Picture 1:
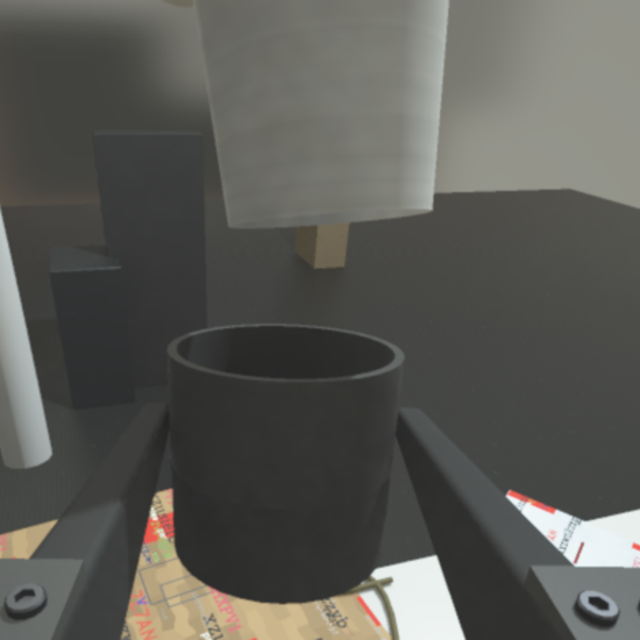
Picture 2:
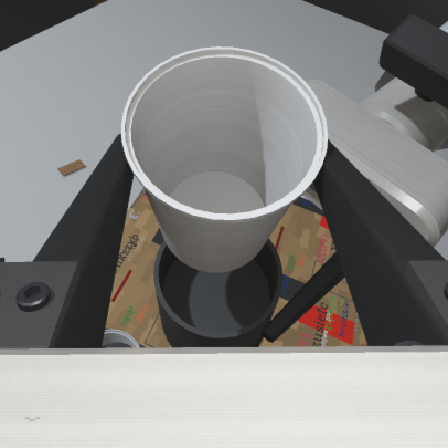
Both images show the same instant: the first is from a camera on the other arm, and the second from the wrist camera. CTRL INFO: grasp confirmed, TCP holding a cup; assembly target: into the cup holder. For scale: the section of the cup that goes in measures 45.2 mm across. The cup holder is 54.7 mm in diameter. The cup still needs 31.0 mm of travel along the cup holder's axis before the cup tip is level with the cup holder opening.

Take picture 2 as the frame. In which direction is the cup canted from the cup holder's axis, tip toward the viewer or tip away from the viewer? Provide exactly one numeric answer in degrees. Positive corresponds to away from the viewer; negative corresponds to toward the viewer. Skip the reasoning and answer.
7

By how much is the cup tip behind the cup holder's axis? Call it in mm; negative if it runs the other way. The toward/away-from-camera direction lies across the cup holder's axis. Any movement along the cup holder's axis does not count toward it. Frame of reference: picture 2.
9

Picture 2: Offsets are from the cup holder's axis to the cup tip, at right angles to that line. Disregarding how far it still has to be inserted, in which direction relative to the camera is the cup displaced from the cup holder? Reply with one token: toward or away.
away
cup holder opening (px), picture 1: [285, 347]
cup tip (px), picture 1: [328, 219]
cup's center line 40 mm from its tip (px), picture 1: [320, 17]
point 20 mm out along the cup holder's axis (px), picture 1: [288, 266]
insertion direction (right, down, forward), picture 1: [-0.02, 0.94, 0.34]
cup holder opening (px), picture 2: [218, 270]
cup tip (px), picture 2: [214, 218]
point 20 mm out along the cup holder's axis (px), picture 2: [220, 250]
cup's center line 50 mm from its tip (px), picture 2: [220, 159]
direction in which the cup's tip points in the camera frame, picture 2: [-0.02, 0.53, 0.84]
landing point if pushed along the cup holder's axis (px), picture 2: [212, 251]
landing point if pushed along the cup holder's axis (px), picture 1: [320, 352]

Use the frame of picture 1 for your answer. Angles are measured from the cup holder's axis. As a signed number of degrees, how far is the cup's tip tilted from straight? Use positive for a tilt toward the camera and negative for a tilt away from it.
+4°

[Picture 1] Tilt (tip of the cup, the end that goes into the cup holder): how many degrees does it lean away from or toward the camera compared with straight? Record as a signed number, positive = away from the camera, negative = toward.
-4°

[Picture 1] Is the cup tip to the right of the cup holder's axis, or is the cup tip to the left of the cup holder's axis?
right

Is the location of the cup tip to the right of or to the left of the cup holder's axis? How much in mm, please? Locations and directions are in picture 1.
right, 9 mm
